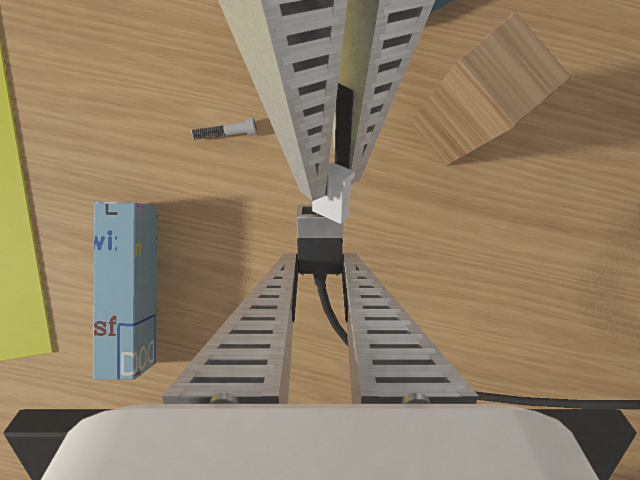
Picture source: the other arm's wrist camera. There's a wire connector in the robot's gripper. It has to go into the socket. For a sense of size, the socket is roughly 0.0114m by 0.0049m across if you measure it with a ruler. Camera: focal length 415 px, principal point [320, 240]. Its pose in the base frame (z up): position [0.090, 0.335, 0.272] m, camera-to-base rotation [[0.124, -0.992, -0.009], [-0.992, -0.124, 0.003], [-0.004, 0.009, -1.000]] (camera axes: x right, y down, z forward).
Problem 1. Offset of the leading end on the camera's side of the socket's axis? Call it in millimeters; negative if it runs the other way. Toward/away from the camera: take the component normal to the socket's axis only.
3
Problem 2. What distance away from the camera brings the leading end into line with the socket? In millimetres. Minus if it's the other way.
3
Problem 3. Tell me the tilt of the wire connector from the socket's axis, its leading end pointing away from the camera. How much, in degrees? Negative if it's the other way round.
7
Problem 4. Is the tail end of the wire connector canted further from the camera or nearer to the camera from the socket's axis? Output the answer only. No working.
nearer
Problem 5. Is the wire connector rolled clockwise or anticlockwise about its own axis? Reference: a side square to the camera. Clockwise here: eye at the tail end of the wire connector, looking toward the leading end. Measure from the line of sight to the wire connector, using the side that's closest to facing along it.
clockwise
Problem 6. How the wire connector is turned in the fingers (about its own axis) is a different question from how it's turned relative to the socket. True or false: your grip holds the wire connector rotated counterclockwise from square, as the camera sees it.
True
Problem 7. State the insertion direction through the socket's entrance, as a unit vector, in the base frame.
[-0.82, -0.10, -0.57]
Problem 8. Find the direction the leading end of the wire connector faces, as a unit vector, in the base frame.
[-0.74, -0.09, -0.66]
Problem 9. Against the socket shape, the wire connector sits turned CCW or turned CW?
CW
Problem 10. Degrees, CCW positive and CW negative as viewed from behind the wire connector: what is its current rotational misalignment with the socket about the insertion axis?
-36°
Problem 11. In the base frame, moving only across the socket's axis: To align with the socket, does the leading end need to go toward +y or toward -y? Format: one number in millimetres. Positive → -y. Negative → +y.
-3
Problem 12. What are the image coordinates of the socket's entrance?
[319, 210]
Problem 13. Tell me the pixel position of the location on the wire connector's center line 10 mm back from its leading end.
[331, 187]
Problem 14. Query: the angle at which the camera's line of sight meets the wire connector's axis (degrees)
51
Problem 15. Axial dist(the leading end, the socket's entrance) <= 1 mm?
yes
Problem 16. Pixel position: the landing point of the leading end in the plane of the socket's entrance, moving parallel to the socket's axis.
[330, 216]
